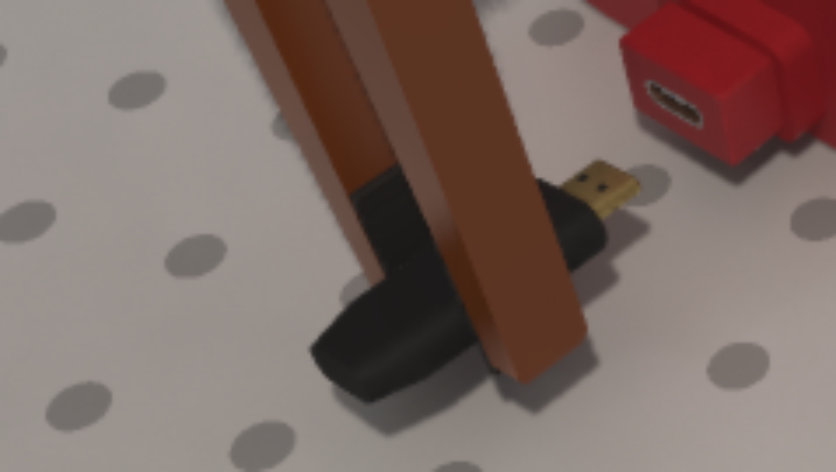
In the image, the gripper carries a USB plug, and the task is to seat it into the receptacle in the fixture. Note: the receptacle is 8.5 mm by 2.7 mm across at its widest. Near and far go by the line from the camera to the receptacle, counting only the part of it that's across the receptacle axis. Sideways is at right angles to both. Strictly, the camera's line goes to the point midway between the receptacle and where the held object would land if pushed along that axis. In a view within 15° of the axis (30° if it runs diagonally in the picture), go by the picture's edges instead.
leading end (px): (619, 174)
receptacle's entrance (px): (674, 103)
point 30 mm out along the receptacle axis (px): (469, 262)
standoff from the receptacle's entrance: 12 mm
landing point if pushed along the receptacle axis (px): (700, 112)
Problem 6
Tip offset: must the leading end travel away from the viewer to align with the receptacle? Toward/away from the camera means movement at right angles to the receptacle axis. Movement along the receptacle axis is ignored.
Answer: yes
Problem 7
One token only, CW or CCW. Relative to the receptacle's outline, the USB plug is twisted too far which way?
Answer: CCW
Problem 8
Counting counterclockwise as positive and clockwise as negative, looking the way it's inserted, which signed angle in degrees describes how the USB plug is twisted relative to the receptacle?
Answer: 12.7°
